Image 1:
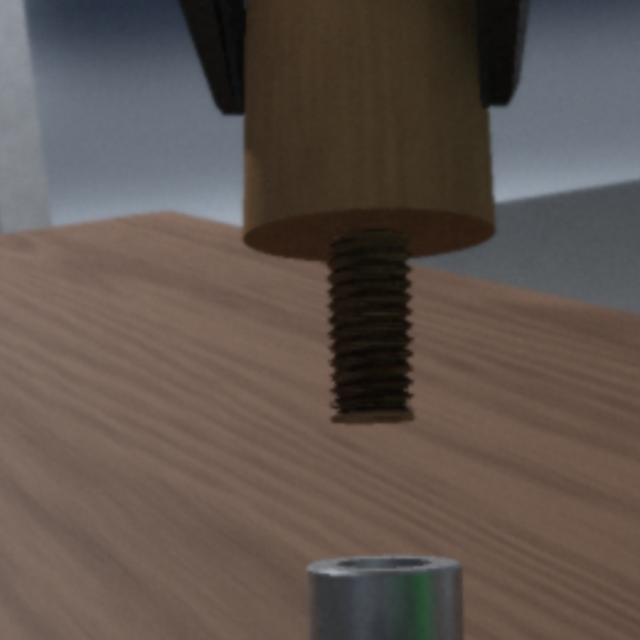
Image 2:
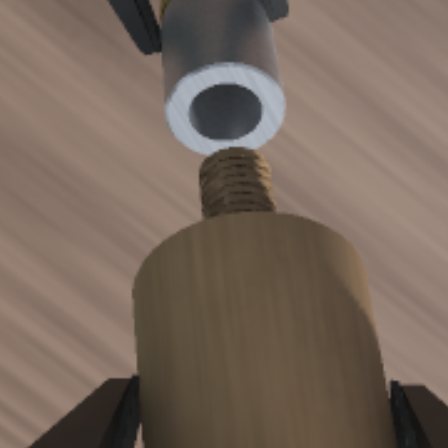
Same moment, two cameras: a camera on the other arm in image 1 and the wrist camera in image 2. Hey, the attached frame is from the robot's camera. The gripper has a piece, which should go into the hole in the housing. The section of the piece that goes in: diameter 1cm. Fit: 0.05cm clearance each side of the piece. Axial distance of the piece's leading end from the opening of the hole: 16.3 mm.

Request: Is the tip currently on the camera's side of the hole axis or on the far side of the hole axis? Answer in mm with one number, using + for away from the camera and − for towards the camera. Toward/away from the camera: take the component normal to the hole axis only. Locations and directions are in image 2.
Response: -3.1
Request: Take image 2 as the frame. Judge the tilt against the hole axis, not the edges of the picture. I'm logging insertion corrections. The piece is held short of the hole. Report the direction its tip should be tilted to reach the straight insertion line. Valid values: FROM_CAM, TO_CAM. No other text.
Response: FROM_CAM
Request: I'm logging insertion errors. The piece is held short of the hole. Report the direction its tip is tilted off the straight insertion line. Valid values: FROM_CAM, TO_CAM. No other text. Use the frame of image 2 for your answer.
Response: TO_CAM
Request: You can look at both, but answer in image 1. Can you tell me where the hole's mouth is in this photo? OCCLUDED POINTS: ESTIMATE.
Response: x=383, y=563
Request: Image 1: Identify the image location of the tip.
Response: x=372, y=421
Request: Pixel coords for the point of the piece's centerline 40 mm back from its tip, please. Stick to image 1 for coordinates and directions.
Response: x=364, y=73
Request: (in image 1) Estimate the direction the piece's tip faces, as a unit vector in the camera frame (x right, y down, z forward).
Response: [0.02, 1.00, -0.04]
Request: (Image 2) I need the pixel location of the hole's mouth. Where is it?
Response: x=225, y=112
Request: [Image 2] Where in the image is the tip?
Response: x=234, y=171
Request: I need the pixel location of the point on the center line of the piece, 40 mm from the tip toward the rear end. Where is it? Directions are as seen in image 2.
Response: x=266, y=428
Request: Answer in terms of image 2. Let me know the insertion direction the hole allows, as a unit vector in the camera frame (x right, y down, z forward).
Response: [-0.01, -0.57, 0.82]
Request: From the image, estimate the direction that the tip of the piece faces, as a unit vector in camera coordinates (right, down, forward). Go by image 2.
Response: [-0.02, -0.61, 0.79]
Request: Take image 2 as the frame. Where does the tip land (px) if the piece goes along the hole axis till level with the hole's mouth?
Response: x=225, y=96
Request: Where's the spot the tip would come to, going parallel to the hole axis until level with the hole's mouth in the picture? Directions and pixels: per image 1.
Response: x=376, y=566
